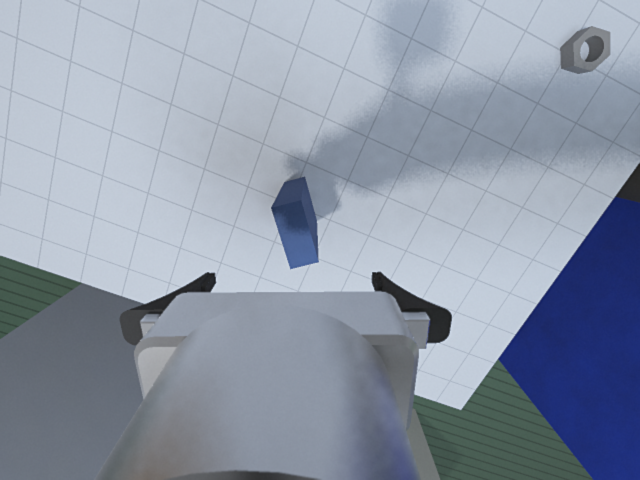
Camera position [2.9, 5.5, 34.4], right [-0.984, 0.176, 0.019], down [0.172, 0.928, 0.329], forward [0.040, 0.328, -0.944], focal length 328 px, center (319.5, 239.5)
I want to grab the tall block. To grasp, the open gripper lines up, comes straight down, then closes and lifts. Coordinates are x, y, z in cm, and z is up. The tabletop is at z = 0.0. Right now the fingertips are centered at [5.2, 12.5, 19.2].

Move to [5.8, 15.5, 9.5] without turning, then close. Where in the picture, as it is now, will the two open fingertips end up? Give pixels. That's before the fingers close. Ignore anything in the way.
[252, 259] and [348, 259]

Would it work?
No.

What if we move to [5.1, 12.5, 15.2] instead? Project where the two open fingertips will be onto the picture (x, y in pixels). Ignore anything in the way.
[234, 249] and [360, 249]

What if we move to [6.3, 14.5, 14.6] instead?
[226, 277] and [346, 276]

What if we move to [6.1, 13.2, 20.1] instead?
[197, 301] and [357, 300]

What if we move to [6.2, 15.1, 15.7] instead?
[226, 291] and [350, 291]

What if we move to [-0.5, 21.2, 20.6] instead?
[354, 413] and [497, 411]

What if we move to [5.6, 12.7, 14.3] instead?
[231, 249] and [352, 248]

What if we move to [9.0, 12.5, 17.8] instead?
[155, 277] and [298, 277]

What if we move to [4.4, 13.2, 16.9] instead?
[243, 268] and [378, 268]
